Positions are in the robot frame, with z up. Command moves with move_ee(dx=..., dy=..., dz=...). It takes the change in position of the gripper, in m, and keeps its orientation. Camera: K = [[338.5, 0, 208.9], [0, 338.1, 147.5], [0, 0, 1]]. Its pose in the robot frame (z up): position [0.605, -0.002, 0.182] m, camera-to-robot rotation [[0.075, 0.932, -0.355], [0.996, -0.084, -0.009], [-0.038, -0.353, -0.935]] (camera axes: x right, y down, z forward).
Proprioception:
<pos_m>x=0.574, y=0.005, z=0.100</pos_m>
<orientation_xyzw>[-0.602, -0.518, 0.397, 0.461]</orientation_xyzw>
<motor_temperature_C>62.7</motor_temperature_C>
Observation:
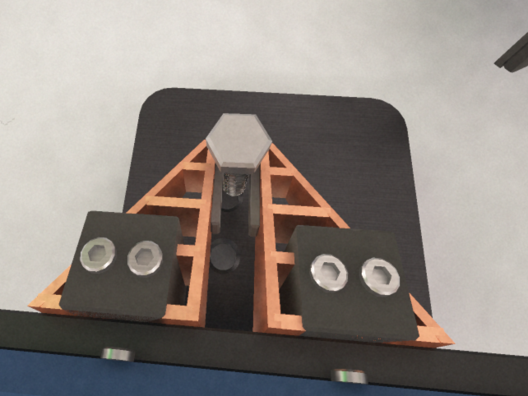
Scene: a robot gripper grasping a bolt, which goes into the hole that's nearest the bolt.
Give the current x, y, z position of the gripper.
x=0.574, y=0.005, z=0.100

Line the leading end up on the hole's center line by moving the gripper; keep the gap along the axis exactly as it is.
move_ee(dx=0.001, dy=-0.002, dz=0.000)
